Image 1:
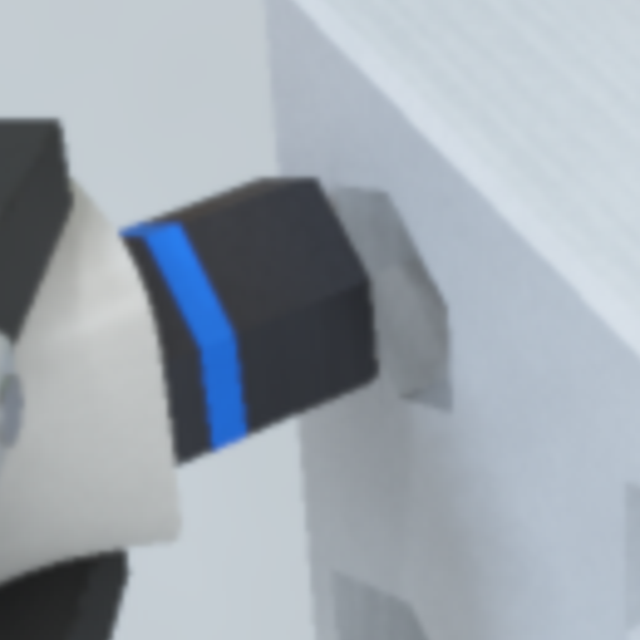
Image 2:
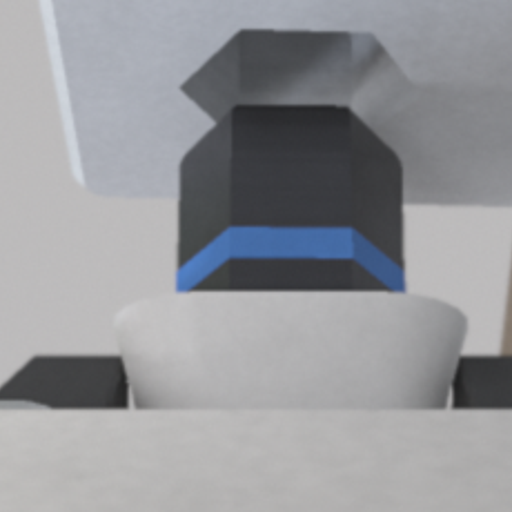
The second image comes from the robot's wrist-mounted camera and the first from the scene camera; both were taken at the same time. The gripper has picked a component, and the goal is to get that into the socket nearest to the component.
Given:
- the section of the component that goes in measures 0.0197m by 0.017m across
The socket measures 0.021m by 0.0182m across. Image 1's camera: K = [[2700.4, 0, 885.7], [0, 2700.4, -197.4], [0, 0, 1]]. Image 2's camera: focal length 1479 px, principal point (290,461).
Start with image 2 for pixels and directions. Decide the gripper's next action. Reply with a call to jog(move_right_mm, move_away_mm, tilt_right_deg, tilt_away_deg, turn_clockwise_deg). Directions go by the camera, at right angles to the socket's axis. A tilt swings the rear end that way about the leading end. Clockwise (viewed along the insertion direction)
jog(0.8, -4.8, 0, 0, 3)

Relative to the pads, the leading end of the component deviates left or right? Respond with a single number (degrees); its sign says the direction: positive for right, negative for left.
0.1
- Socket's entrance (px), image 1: (393,297)
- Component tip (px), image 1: (326,274)
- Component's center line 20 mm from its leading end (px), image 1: (86,370)
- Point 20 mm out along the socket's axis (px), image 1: (155,395)
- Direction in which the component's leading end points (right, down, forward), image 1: [0.79, -0.27, 0.54]
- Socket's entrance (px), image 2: (300,91)
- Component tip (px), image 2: (290,153)
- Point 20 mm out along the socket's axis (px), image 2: (300,305)
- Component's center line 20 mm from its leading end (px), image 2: (290,364)
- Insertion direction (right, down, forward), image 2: [0.00, -0.95, 0.30]
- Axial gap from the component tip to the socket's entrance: 3.3 mm
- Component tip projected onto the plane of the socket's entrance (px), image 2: (291,120)
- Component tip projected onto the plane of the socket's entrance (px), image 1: (364,259)
